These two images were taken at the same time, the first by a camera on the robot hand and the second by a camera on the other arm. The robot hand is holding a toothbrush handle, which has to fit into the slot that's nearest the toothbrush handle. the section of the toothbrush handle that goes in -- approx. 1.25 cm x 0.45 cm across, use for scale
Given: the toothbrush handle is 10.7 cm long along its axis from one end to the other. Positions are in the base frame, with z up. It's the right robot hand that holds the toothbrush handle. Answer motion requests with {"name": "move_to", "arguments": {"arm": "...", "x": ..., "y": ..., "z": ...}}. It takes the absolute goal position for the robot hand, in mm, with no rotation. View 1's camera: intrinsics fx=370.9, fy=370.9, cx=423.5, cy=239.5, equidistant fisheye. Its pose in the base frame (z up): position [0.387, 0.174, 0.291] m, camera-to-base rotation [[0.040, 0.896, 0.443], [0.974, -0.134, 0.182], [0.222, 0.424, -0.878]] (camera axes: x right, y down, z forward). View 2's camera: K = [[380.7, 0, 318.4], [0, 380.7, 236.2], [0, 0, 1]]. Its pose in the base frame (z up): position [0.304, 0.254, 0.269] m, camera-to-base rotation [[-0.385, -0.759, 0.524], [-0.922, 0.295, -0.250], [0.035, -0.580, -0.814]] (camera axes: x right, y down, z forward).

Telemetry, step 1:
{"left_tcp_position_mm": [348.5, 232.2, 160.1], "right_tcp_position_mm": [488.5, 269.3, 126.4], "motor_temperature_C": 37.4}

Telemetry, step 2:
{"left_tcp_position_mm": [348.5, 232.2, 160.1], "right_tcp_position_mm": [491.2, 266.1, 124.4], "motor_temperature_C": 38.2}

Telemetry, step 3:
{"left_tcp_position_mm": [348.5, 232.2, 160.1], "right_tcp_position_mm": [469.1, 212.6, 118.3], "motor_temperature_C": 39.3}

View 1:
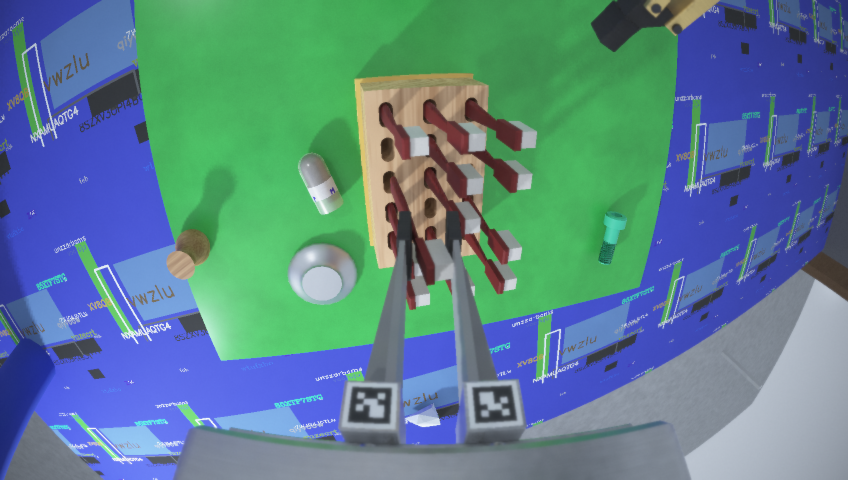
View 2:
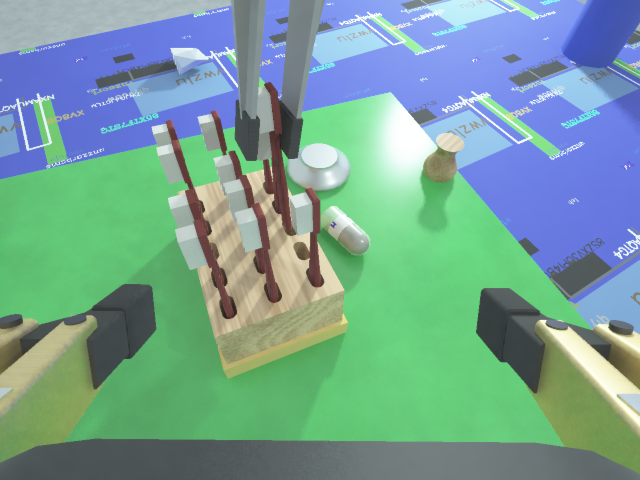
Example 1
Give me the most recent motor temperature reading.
39.3 C
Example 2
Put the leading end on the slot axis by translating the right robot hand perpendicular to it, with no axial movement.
{"name": "move_to", "arguments": {"arm": "right", "x": 468.9, "y": 210.7, "z": 118.3}}
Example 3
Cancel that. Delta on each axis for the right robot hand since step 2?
[-22.1, -53.5, -6.1]
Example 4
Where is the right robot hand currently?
[469.1, 212.6, 118.3]
